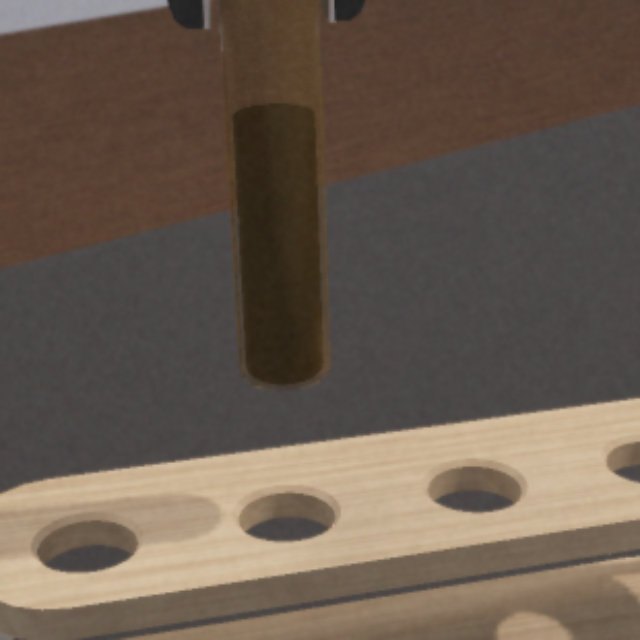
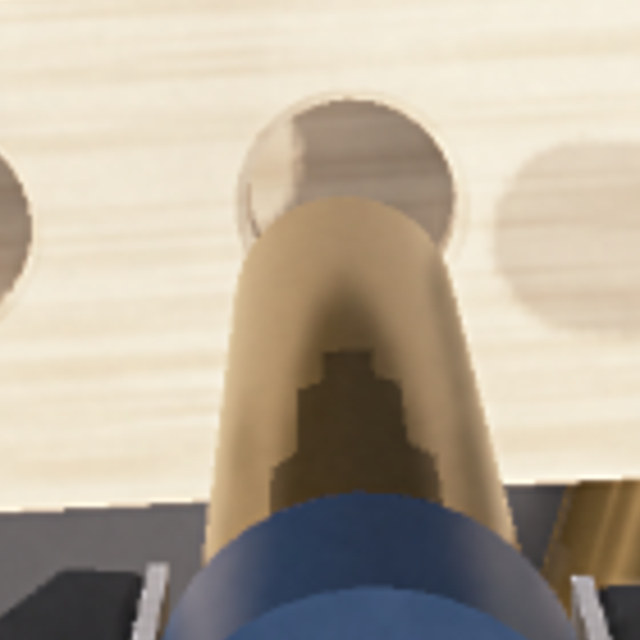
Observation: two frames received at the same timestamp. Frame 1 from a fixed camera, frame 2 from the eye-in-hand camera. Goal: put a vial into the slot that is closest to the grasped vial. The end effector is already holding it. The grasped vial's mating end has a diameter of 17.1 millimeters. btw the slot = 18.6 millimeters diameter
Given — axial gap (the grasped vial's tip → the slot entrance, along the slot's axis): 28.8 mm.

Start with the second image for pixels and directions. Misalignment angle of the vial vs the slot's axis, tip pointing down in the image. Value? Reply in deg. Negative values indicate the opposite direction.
-0.4

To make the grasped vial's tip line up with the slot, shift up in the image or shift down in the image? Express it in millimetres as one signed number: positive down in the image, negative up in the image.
-2

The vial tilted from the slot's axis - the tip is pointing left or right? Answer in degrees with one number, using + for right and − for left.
-0.8

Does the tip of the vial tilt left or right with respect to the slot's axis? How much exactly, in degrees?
0.8° left
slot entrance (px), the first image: (286, 512)
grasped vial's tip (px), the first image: (285, 372)
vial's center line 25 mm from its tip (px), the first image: (279, 248)
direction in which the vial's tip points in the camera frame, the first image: [0.03, 0.93, 0.36]
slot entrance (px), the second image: (352, 206)
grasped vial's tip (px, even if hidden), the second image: (344, 304)
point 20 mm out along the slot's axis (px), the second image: (353, 254)
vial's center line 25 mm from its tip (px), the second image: (349, 393)
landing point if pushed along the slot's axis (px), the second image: (343, 227)
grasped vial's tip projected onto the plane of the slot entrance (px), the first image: (289, 506)

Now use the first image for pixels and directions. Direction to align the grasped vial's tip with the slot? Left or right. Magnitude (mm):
1 mm left
